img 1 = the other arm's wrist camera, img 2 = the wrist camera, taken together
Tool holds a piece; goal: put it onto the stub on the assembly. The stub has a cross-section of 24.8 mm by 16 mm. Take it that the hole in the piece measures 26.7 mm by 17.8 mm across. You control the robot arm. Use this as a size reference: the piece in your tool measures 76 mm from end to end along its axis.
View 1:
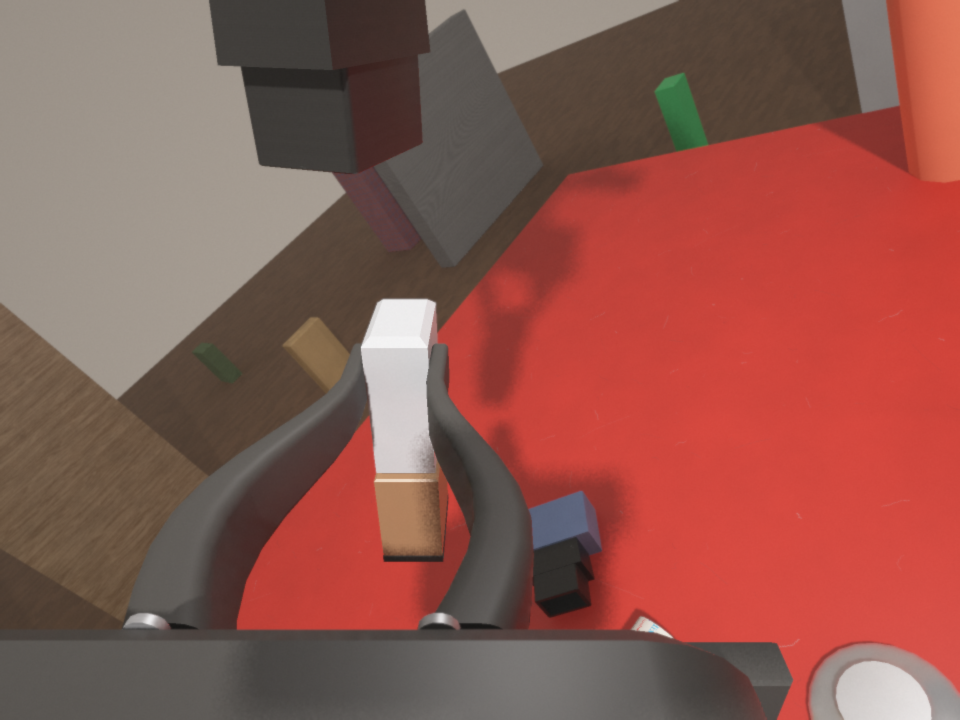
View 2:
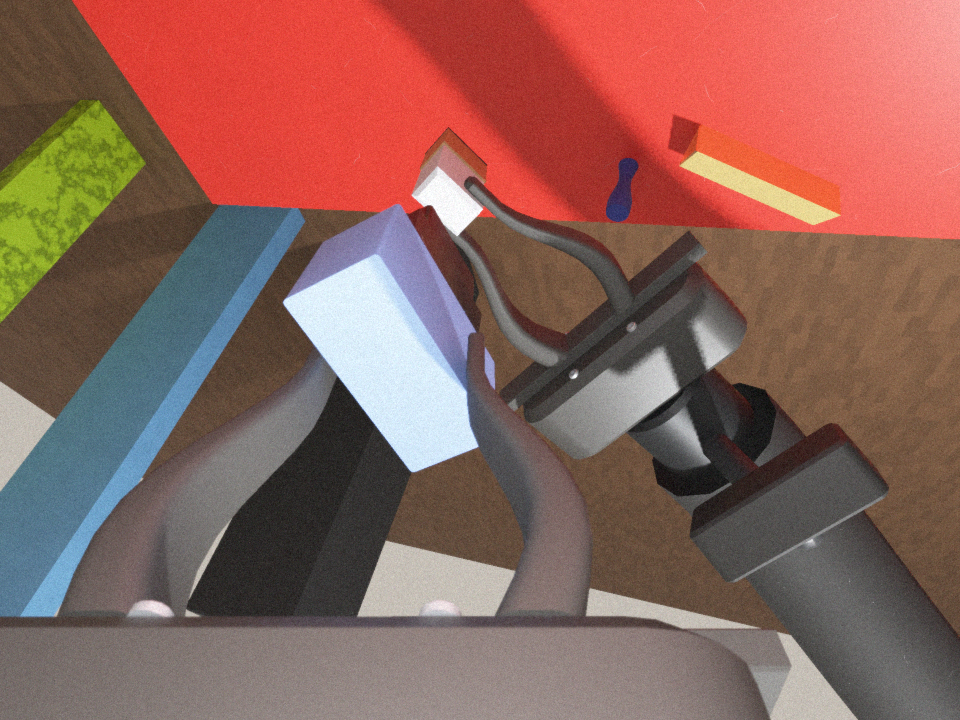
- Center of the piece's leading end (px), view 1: (346, 153)
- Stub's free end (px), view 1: (400, 316)
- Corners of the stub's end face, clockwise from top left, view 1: (382, 299), (427, 299), (419, 336), (369, 336)
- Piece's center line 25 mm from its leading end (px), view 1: (331, 23)
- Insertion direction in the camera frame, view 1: [0.00, 0.86, 0.51]
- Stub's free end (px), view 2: (447, 203)
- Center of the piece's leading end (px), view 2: (425, 257)
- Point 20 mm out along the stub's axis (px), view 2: (443, 219)
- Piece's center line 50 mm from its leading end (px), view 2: (408, 324)
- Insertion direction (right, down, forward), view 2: [0.00, -0.52, 0.86]
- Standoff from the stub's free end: 40.6 mm
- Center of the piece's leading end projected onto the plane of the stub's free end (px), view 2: (434, 220)
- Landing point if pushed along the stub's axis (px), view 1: (365, 318)
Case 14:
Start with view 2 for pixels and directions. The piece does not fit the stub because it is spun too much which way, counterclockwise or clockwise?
clockwise
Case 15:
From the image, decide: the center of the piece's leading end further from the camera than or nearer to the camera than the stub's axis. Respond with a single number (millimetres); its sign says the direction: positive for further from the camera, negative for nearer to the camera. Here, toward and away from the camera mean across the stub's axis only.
7.9
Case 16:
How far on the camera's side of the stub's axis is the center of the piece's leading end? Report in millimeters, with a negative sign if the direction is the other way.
-7.9
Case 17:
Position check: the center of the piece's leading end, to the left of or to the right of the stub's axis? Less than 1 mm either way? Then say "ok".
Left
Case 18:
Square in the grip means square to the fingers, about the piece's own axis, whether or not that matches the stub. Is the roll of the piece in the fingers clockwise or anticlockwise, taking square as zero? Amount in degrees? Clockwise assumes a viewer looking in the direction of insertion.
Anticlockwise, 27 degrees
